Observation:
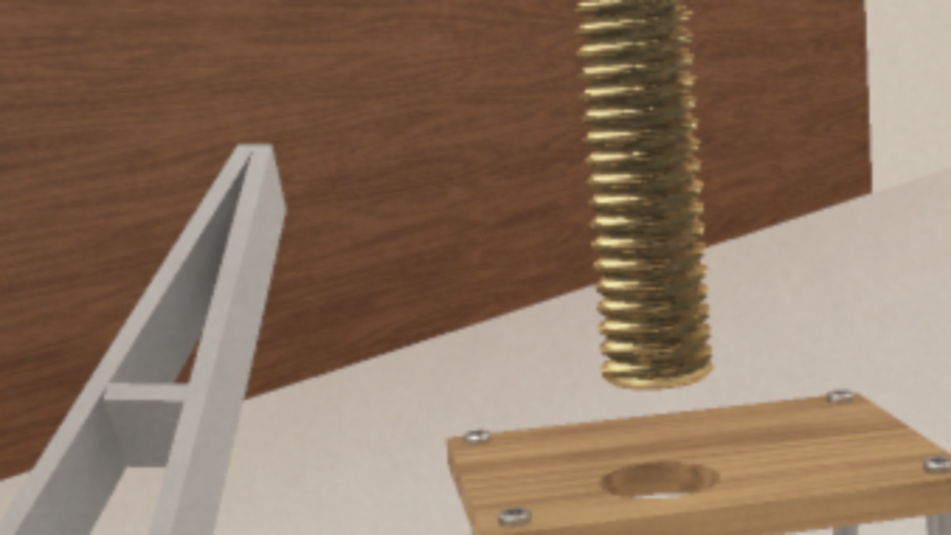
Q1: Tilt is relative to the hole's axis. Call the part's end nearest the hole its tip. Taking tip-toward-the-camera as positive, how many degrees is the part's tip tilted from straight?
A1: -3 degrees

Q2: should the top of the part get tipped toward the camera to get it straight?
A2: no
